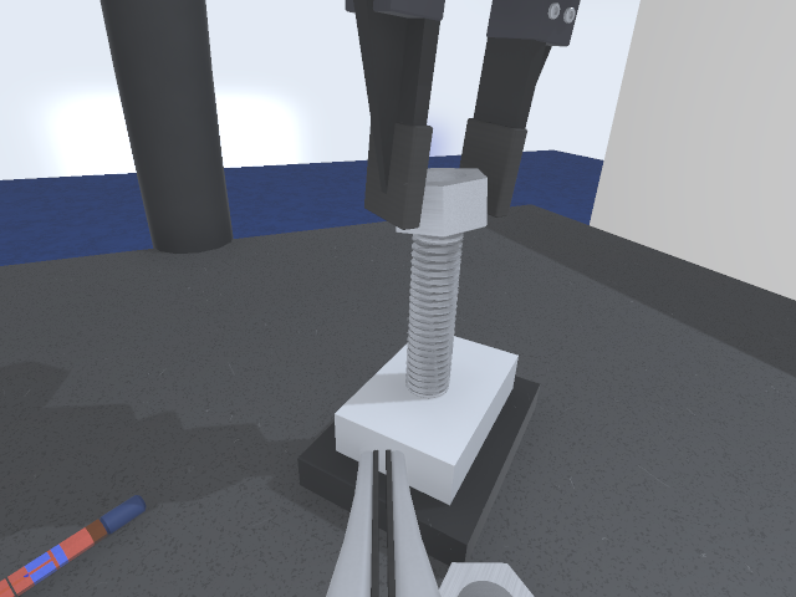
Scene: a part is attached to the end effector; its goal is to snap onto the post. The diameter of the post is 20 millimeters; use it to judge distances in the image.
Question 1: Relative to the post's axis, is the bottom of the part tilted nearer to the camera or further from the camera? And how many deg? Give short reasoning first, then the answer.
Bottom at (438, 222)
10 mm back along its center line: (438, 195)
If it were straight, that would be at (440, 195)
The difference has a component of 0.1 px further from the camera
At about 0.66 px/mm, that's 0.1 / 0.66 = 0.2 mm
Its top leans asin(0.2 / 10) = 1° that way, so its bottom points nearer to the camera
=> Nearer, 1°
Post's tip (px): (437, 231)
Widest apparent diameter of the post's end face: 48 px
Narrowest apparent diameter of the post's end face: 15 px
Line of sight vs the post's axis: 72°
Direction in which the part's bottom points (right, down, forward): [0.06, 0.90, 0.43]
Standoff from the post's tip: 3.7 mm
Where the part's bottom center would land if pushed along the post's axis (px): (438, 231)
